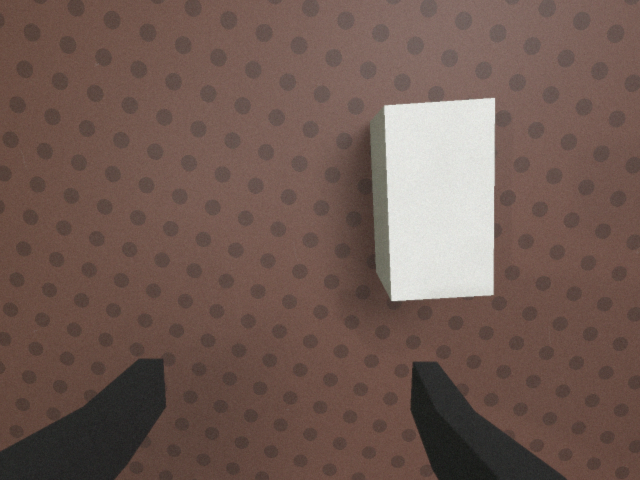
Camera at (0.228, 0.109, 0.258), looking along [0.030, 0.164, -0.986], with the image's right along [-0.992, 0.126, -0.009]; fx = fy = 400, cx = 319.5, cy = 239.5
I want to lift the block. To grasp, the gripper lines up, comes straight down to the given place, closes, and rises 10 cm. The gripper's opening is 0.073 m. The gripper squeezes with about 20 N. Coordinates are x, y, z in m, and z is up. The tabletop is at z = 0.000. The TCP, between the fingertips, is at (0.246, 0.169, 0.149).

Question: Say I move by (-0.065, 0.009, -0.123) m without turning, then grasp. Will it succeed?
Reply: Yes.

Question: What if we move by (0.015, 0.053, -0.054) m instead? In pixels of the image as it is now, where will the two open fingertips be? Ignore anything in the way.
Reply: (200, 432) and (361, 434)

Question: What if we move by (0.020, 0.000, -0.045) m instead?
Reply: (161, 331) and (339, 333)
